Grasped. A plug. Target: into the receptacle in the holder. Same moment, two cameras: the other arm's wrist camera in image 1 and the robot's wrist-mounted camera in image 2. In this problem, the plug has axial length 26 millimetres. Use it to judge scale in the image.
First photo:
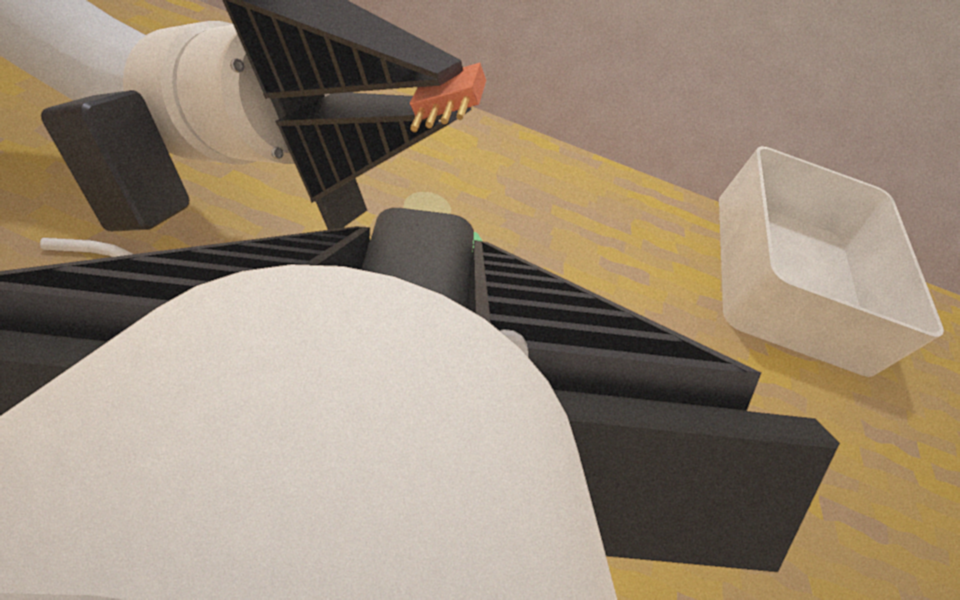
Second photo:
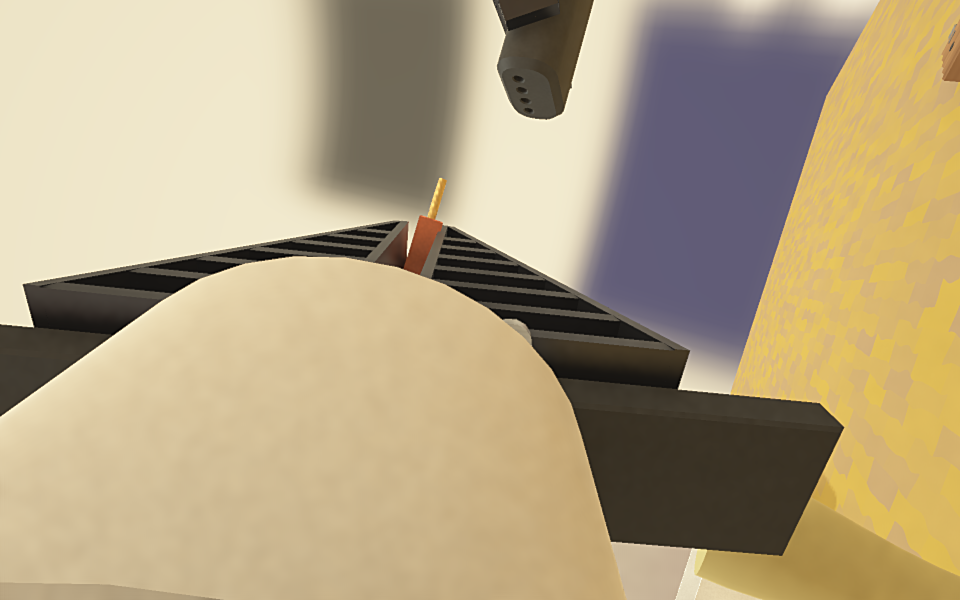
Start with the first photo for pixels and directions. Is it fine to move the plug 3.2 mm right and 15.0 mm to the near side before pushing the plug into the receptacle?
No. That move goes the wrong way. Swing the plug's rear end 5 degrees left and 4 degrees to the far side, pivoting on its tip. Roll it 26 degrees counterclockwise, as seen from its rear end. Move the plug 3.2 mm right and 15.0 mm to the far side. Then guide it straight in.
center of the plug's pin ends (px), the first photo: (436, 123)
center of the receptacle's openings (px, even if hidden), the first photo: (427, 223)
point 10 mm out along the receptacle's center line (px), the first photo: (431, 202)
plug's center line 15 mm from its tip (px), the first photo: (446, 97)
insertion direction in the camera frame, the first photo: [-0.05, 0.74, -0.67]
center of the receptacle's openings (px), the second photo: (523, 96)
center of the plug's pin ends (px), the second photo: (441, 184)
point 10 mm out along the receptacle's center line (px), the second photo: (514, 130)
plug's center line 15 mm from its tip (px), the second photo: (425, 238)
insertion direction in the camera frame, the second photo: [0.27, -0.96, 0.10]
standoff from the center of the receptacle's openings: 28.4 mm
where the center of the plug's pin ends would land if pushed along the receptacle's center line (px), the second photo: (469, 87)
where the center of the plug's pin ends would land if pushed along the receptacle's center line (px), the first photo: (424, 178)

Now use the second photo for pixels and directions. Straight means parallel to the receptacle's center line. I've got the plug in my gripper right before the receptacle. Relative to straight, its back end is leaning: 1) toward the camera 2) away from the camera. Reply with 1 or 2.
2

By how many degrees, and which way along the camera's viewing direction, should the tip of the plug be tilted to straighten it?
6° away from the camera
